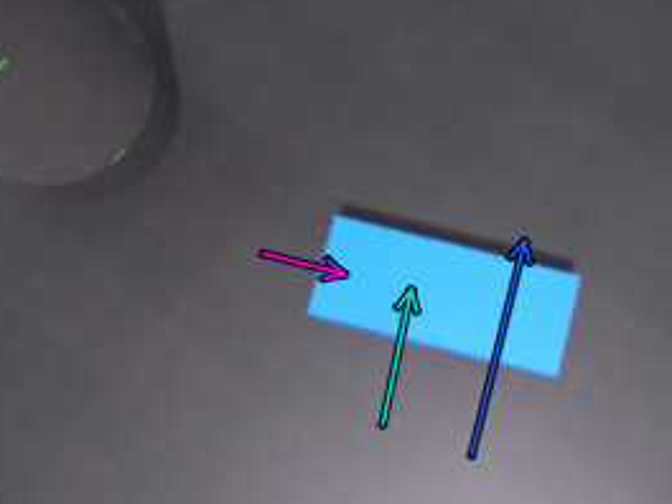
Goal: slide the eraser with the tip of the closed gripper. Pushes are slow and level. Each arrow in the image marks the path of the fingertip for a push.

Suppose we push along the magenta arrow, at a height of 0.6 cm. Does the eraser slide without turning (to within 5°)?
Yes

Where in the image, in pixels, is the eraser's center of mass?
(445, 298)

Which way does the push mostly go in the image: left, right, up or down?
right
